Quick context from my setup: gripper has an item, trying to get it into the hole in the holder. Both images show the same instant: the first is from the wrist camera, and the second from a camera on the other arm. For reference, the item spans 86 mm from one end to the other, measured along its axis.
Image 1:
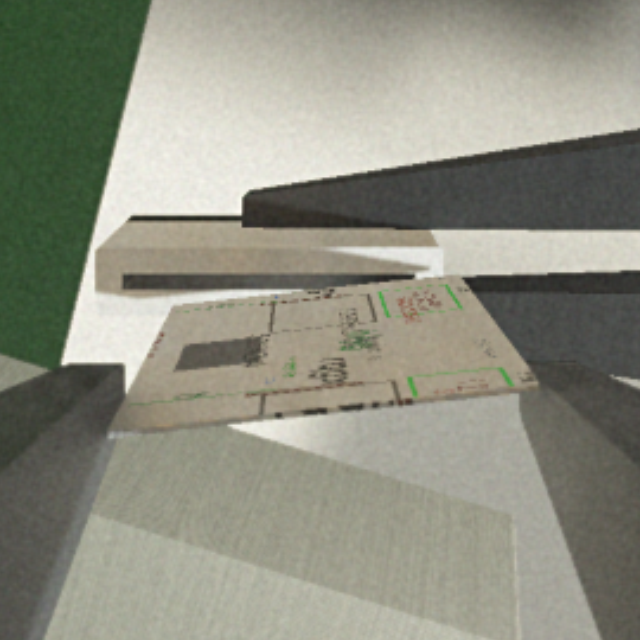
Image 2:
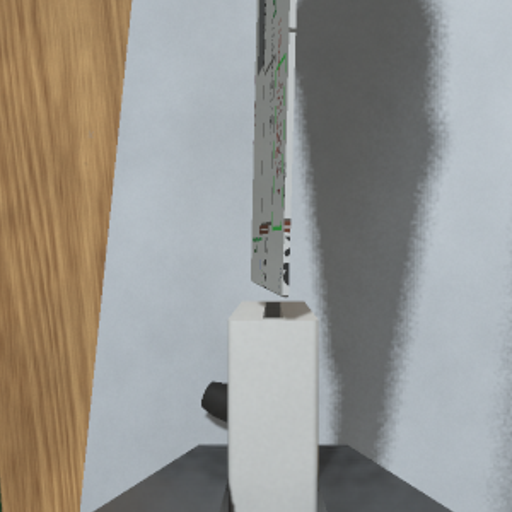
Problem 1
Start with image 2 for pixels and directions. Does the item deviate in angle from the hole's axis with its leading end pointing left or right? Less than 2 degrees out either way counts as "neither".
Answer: neither
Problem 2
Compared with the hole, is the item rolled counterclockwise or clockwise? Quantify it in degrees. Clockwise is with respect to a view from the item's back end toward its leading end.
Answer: 6.1 degrees counterclockwise
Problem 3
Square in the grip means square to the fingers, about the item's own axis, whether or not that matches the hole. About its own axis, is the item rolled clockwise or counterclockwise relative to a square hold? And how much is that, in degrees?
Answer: 6.1 degrees counterclockwise
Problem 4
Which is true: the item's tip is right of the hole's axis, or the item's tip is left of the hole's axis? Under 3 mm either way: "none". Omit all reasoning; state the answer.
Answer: none
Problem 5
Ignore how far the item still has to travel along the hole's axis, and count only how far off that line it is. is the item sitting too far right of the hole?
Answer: no
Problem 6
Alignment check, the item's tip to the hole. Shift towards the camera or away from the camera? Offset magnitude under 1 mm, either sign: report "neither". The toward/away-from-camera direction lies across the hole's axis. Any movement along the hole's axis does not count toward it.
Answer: away
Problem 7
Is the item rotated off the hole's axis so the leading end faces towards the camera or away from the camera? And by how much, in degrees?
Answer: 1.0 degrees away
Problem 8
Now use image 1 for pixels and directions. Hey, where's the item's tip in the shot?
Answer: x=316, y=291
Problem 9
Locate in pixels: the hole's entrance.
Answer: x=269, y=282
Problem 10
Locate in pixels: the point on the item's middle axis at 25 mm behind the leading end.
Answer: x=318, y=317
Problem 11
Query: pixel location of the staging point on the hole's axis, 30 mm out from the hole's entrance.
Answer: x=262, y=315
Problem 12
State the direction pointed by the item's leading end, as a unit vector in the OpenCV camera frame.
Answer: [-0.04, -0.13, 0.99]
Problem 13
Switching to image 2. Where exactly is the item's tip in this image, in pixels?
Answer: x=266, y=288
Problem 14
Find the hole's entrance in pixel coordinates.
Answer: x=273, y=308
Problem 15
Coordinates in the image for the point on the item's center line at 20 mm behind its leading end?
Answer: x=269, y=167
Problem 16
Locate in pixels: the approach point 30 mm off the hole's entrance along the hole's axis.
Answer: x=273, y=137
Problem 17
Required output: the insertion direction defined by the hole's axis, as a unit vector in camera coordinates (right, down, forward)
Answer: [0.00, 0.99, 0.10]
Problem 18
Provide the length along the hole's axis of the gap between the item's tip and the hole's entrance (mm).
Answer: 3.9
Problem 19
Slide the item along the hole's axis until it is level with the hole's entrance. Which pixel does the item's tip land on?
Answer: x=266, y=311
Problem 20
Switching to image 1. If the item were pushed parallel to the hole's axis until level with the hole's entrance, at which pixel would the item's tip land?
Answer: x=316, y=287
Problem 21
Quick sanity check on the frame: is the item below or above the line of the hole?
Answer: Below
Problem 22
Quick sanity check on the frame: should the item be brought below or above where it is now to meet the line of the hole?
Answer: Above
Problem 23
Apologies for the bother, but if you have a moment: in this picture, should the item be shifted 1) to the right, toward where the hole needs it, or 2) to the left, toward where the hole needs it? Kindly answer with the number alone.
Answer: 2
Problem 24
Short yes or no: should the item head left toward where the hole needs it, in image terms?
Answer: Yes
